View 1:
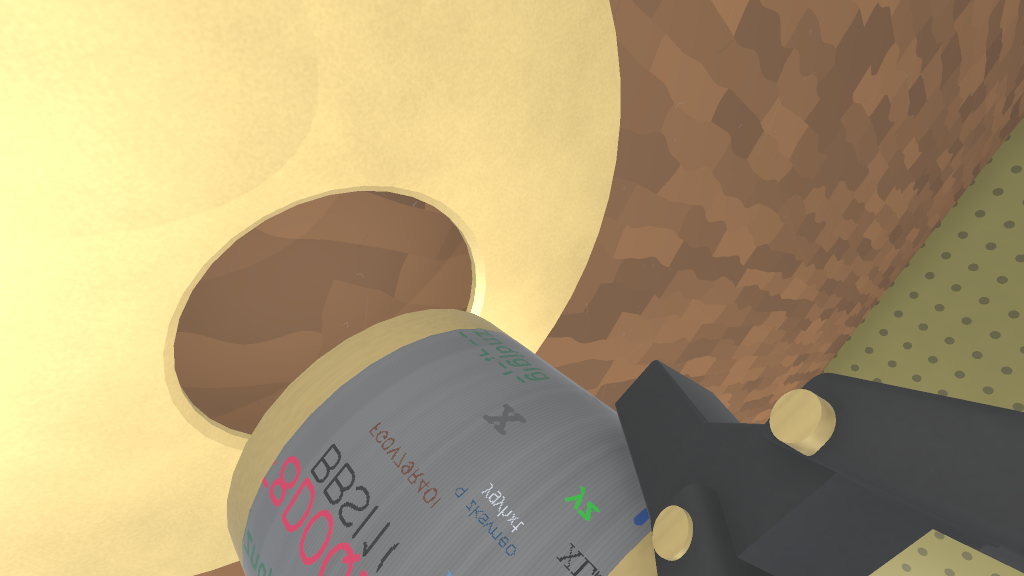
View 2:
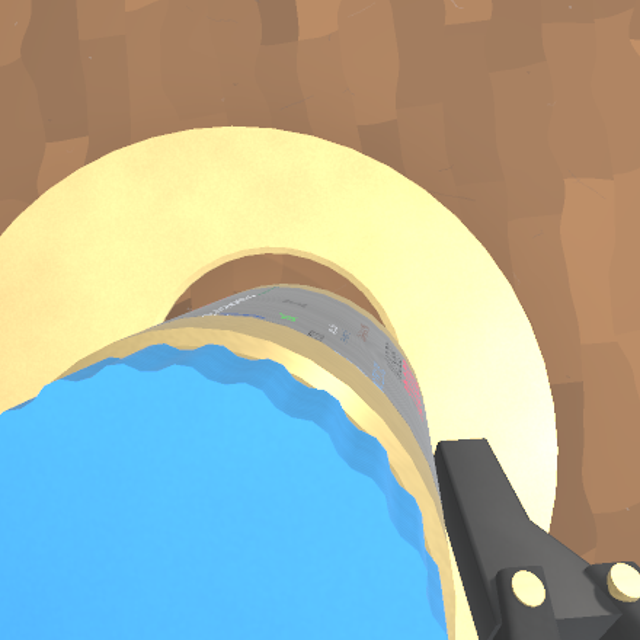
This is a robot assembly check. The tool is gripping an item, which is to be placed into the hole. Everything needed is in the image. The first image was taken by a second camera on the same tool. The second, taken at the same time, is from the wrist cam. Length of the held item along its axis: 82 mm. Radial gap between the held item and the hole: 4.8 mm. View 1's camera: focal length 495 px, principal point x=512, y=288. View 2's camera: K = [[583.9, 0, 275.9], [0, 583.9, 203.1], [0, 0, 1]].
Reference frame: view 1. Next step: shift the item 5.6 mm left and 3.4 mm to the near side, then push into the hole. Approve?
Not yet. That move goes the wrong way. Tilt the item's rear end 6 degrees left and 5 degrees to the far side, pivoting on its leading end. Shift the item 5.6 mm right and 3.4 mm to the near side. Then push it straight in.
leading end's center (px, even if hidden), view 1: x=394, y=442
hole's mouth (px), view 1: x=354, y=334
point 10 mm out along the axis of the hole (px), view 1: x=371, y=358
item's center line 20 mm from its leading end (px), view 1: x=448, y=507
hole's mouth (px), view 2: x=271, y=379
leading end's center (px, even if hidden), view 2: x=289, y=416
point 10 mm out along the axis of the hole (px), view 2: x=269, y=388
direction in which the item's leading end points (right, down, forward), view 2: [0.20, 0.05, 0.98]
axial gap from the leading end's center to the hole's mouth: 30.6 mm
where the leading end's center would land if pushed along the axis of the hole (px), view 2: x=293, y=383
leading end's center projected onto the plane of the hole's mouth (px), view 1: x=339, y=354
